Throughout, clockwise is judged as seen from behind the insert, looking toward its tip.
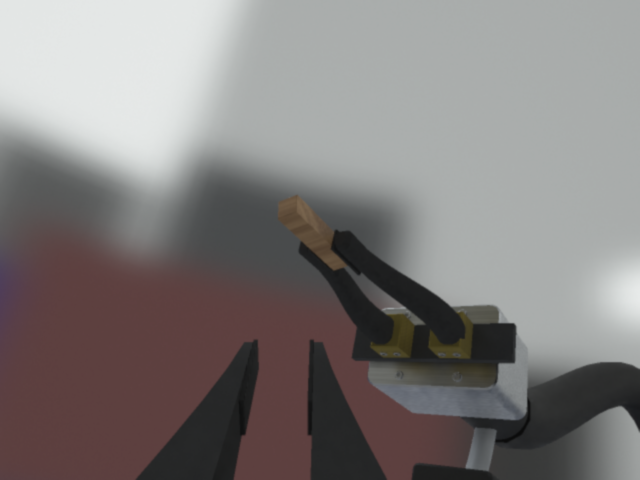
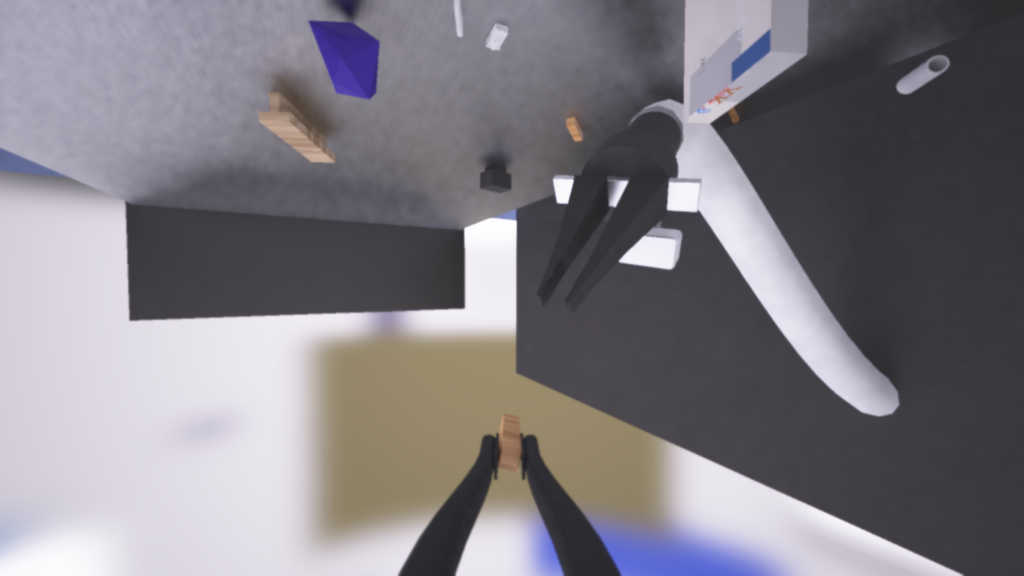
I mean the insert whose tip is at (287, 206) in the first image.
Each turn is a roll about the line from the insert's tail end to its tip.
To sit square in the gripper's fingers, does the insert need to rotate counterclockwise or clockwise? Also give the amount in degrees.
14° counterclockwise
